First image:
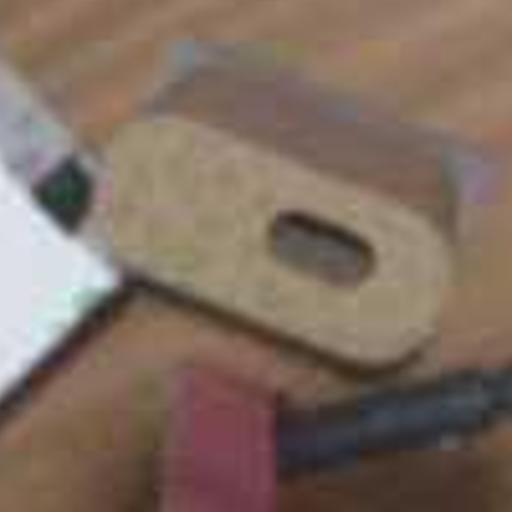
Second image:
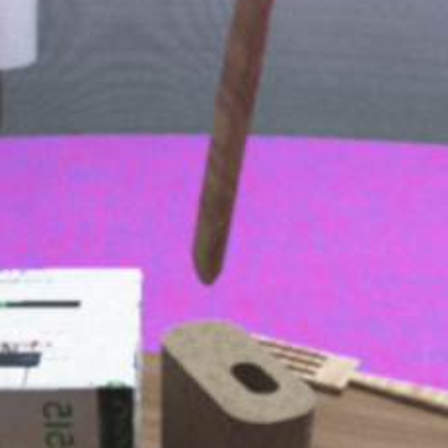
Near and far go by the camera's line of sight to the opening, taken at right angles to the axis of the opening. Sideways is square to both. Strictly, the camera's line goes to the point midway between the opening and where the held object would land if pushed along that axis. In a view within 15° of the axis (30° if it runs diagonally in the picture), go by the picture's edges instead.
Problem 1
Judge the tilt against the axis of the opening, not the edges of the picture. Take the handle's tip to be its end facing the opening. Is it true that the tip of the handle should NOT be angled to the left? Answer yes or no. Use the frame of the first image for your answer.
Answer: yes
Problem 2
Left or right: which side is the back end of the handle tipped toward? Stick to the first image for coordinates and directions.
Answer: Right
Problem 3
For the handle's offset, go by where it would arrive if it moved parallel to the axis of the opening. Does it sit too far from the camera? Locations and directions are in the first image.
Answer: Yes.
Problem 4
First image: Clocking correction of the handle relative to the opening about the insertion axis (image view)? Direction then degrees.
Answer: CCW 10 deg
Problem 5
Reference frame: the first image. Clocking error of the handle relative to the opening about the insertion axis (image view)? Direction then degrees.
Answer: CW 10 deg
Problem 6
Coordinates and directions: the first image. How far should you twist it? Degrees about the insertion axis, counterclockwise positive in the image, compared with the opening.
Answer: +10
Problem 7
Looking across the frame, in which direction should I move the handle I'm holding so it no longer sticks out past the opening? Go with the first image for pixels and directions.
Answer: To the right.
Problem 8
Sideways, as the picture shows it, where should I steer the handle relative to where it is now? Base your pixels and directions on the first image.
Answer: Further right
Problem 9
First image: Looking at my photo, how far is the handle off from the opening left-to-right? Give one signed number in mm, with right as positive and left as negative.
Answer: -5 mm
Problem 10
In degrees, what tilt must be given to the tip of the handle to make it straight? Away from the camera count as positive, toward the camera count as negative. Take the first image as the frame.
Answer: -4°
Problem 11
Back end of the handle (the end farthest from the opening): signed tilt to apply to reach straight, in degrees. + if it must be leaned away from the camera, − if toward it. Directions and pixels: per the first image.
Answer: 4°
